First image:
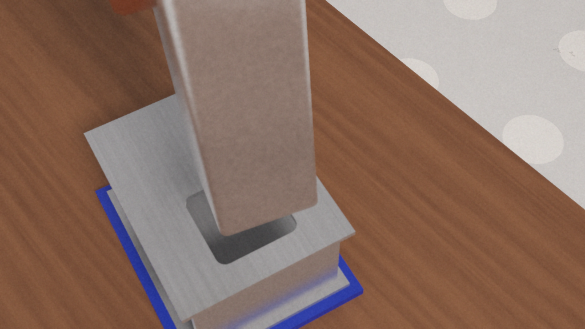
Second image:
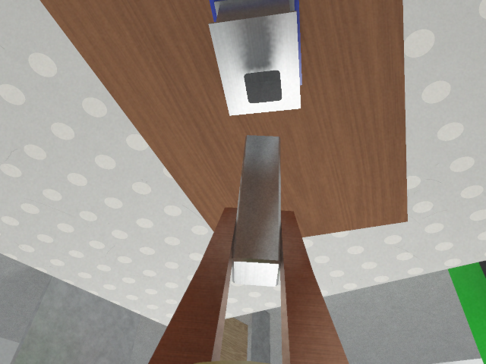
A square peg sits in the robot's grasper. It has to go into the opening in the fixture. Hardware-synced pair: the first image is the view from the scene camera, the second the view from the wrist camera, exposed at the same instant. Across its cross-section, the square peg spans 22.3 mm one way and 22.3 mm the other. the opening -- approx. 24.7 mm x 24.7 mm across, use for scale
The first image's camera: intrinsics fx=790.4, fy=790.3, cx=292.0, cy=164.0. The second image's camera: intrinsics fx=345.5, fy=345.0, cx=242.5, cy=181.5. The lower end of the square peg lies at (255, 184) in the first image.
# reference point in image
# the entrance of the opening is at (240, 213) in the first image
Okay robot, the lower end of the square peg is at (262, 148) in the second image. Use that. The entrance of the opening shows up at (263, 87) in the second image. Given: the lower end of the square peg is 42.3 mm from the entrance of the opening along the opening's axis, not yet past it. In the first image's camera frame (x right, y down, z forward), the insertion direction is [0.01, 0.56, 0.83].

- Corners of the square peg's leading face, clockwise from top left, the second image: (247, 135), (278, 136), (276, 160), (247, 159)
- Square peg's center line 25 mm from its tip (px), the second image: (260, 174)

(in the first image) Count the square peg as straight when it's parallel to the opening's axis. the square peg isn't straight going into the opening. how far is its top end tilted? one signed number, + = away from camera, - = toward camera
+3°
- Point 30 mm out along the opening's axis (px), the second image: (263, 114)

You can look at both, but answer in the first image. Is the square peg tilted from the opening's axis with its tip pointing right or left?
Right

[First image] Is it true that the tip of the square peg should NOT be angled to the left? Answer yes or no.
no
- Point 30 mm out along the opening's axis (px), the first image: (232, 152)

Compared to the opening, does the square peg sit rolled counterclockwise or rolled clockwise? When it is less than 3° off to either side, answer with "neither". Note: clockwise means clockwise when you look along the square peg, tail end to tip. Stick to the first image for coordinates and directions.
Clockwise

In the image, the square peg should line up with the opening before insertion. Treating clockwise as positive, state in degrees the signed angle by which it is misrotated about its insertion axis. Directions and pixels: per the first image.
+9°

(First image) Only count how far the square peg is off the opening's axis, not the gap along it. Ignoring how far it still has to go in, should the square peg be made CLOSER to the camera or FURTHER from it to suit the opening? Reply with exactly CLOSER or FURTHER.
FURTHER

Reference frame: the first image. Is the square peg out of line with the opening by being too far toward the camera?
Yes
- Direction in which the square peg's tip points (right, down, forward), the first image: [0.06, 0.60, 0.80]
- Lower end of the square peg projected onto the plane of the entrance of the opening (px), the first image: (263, 269)

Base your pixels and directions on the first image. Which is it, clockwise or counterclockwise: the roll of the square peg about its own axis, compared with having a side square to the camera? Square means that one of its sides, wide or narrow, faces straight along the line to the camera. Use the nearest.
Counterclockwise

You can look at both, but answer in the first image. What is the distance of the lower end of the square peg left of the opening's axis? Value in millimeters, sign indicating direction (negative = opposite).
-4.5

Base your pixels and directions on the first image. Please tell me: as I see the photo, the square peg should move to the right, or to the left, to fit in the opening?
To the left
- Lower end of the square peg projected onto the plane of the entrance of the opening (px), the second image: (262, 109)

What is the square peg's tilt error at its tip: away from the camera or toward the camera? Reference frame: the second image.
The tip is off by 4° away from the camera.

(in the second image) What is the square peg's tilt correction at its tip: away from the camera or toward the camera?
The tip needs 4° toward the camera.
